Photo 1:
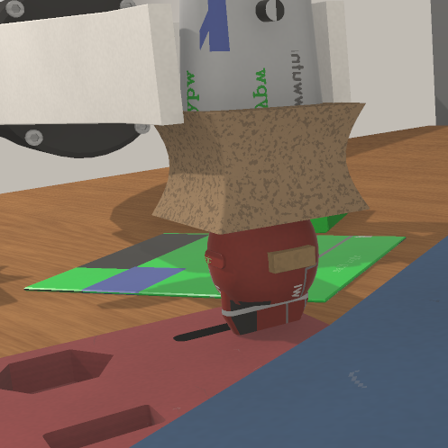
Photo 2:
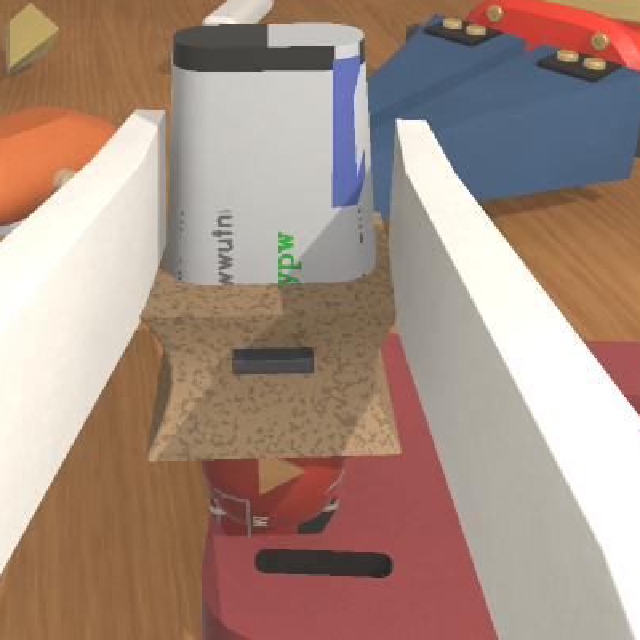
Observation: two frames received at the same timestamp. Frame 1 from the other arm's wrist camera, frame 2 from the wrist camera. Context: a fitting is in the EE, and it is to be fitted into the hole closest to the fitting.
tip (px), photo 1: (267, 325)
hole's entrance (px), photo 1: (221, 328)
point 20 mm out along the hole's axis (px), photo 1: (212, 237)
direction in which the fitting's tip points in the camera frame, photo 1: [0.03, 0.98, 0.18]
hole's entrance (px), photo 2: (323, 562)
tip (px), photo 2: (274, 527)
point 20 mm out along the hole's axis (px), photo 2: (327, 450)
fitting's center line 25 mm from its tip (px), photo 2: (272, 389)
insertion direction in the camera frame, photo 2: [-0.02, 0.96, 0.29]
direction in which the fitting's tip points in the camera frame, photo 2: [0.00, 0.96, 0.29]
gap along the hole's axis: 0 mm
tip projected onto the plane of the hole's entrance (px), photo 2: (274, 529)
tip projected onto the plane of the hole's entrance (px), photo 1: (267, 327)
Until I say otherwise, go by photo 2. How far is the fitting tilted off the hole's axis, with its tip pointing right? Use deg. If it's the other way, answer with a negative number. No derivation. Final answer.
1.3
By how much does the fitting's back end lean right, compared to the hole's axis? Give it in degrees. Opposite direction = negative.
-1.3
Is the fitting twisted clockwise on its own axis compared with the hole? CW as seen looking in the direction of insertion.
no
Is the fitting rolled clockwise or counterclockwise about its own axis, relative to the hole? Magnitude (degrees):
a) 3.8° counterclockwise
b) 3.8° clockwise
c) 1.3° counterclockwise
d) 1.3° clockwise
a
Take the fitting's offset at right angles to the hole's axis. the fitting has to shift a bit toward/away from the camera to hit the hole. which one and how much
toward, 7 mm
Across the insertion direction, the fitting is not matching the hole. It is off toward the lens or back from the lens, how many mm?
Back from the lens, 7 mm.
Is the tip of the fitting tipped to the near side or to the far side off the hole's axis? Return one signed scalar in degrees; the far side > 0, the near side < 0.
-0.2
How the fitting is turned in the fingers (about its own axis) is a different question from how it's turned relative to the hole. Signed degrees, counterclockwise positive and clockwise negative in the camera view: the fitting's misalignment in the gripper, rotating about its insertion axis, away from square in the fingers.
3.8°
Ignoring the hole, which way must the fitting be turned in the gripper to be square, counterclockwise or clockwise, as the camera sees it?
It must be turned clockwise in the gripper.
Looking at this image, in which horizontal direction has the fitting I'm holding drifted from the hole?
To the left.
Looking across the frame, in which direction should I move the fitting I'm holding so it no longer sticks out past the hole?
To the right.
